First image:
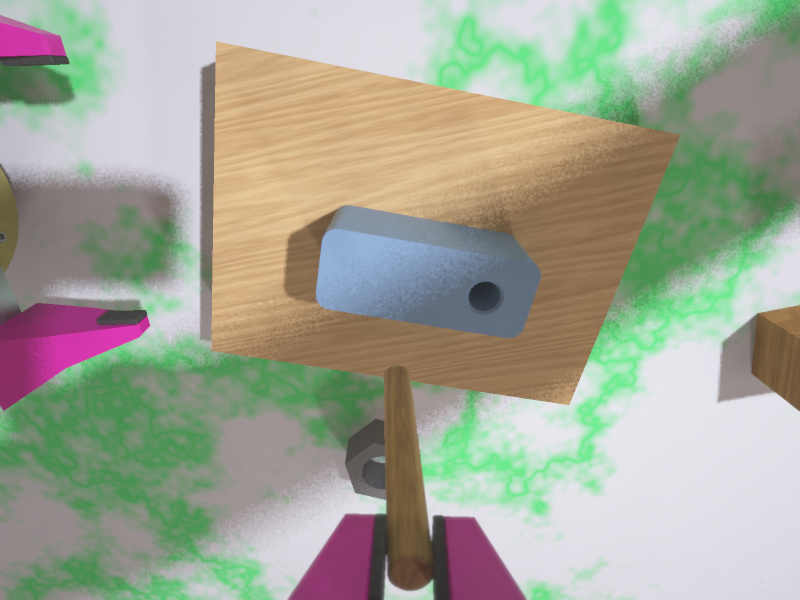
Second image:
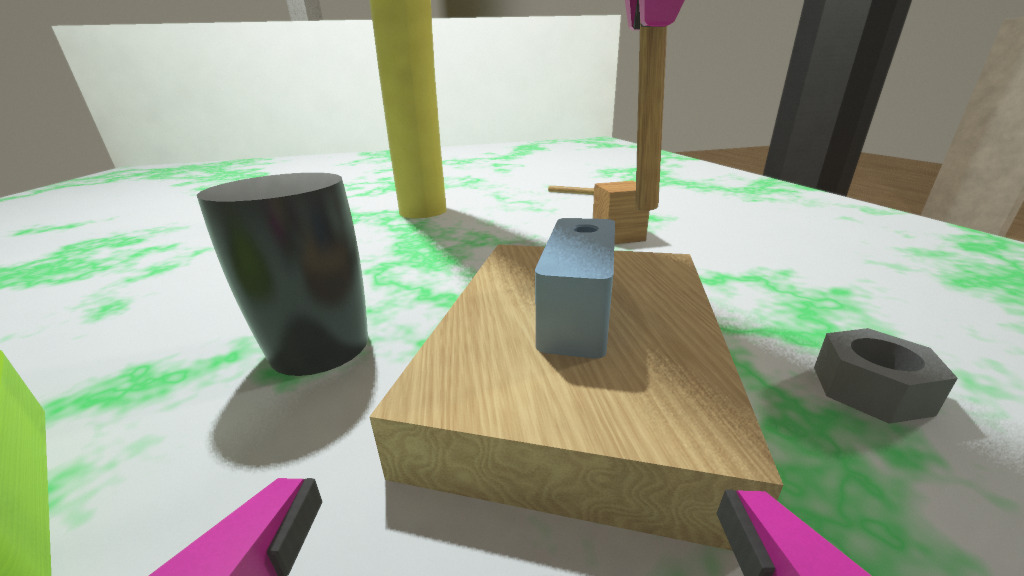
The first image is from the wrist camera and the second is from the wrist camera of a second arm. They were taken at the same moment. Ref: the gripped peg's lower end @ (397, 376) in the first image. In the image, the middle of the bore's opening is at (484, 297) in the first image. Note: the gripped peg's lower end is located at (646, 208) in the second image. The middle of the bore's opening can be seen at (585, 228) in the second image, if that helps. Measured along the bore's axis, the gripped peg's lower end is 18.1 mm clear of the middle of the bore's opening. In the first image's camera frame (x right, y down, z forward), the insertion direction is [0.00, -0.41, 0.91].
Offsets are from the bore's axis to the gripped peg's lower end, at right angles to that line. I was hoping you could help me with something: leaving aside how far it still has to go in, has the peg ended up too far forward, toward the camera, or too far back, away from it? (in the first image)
back
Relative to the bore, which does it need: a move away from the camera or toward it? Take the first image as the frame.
toward
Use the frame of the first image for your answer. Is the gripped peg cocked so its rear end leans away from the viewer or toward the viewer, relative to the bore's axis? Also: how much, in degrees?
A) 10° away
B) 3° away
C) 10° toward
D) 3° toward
D
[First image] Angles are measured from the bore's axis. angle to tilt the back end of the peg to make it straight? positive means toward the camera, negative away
-3°
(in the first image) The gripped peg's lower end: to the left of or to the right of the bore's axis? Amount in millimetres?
Left, 34.1 mm
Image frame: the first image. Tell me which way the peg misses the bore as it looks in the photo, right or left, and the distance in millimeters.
Left, 34.1 millimeters
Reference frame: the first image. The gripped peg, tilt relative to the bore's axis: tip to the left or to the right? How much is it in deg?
Left, 3°
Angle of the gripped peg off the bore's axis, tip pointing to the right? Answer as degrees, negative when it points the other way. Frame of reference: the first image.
-3
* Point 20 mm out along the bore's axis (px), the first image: (496, 323)
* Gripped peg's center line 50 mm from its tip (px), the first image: (404, 486)
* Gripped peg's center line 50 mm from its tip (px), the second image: (651, 68)
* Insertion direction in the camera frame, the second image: [0.04, 0.89, 0.45]
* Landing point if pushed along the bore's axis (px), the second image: (641, 250)
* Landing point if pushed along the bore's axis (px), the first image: (397, 348)
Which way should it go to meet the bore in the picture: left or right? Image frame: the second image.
Left
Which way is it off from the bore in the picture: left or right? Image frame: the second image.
Right
